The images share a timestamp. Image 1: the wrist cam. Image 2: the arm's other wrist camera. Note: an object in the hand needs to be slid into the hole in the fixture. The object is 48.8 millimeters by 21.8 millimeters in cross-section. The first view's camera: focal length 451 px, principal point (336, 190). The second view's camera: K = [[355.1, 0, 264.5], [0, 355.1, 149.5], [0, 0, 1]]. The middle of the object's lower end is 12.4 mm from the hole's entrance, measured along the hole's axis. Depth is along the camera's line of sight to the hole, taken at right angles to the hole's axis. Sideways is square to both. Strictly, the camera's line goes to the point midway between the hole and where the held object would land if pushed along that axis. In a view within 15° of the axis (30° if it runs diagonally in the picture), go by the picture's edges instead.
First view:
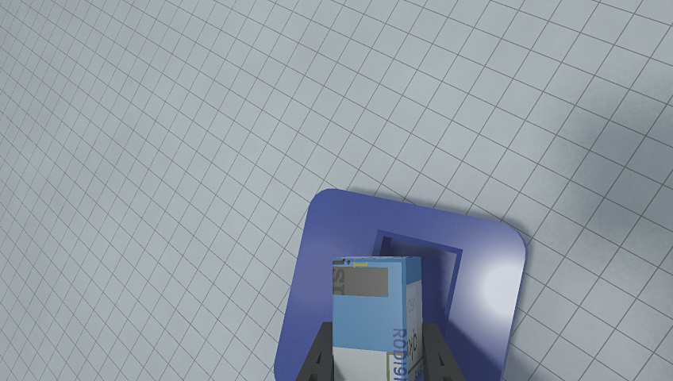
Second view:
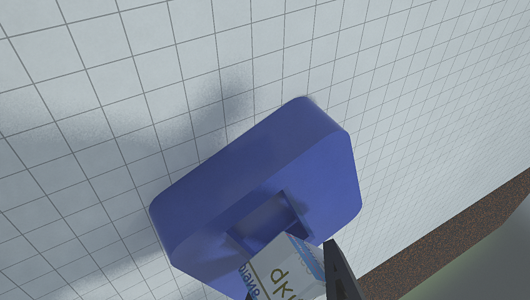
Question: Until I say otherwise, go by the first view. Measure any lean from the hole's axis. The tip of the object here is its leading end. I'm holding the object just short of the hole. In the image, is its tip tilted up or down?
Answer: Up

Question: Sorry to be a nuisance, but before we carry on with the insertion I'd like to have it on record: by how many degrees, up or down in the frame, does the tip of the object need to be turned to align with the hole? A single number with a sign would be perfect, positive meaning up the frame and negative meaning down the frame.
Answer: -2°

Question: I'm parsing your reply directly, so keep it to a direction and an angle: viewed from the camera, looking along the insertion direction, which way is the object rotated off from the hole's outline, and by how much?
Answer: counterclockwise 14°

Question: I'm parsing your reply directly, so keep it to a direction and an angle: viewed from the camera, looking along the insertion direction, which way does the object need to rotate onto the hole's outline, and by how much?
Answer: clockwise 14°

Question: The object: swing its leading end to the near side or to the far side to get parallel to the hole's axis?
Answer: near side

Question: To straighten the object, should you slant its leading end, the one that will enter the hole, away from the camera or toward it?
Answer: toward
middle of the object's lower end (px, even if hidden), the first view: (389, 333)
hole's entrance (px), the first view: (400, 320)
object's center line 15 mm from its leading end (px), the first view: (374, 343)
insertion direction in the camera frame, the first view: [0.42, 0.11, 0.90]
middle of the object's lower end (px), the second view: (289, 259)
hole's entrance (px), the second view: (275, 237)
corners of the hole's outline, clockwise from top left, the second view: (226, 234), (284, 191), (311, 239), (268, 272)
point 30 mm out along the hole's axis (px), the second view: (317, 297)
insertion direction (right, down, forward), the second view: [-0.51, -0.61, 0.60]
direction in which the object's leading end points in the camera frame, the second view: [-0.48, -0.63, 0.61]
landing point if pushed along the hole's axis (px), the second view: (273, 235)
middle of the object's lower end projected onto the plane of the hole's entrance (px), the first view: (400, 327)

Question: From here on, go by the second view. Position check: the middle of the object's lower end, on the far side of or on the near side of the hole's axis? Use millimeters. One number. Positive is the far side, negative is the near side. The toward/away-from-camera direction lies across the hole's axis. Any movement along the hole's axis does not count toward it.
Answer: -2.2

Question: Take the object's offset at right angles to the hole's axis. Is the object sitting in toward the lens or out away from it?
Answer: in
